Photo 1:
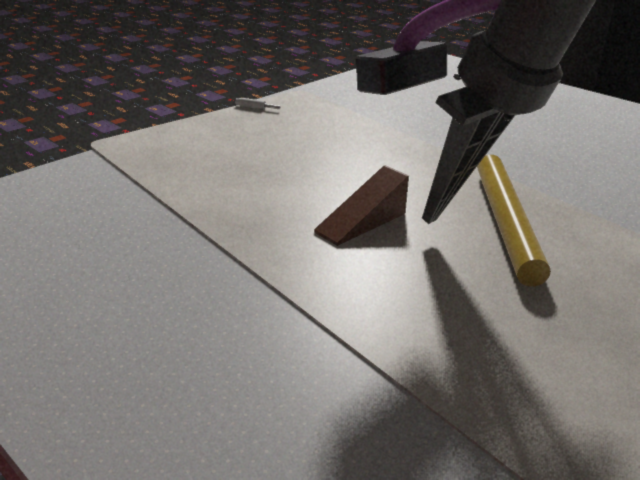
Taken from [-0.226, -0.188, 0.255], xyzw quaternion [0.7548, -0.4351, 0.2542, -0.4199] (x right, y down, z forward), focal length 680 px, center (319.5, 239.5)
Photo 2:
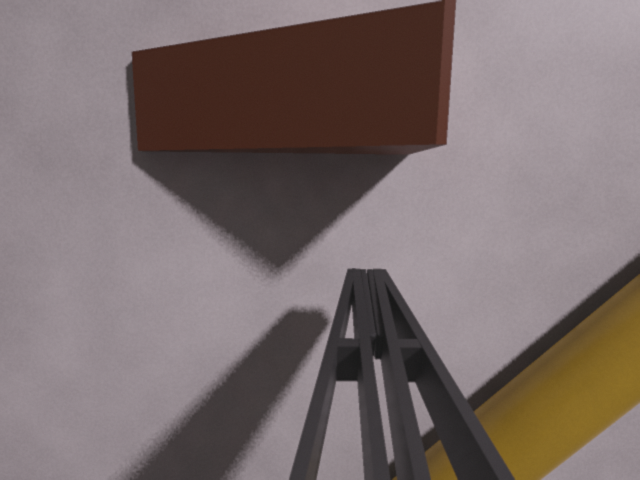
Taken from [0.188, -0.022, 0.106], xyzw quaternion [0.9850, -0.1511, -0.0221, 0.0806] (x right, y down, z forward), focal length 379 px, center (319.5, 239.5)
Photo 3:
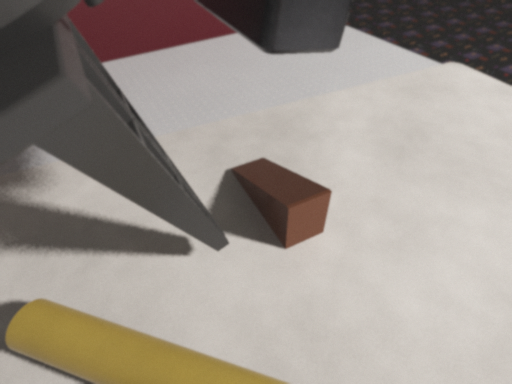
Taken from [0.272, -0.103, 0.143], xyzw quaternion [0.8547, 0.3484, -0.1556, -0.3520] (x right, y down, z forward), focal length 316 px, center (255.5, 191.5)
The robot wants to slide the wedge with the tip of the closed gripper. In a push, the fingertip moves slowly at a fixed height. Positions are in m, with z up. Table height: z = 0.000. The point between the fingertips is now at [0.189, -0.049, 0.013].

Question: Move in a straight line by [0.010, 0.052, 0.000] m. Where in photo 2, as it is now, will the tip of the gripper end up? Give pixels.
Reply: [344, 58]

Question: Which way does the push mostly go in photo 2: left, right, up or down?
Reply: up

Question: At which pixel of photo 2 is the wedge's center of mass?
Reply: [311, 97]

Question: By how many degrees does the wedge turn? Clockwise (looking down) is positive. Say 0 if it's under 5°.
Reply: -26
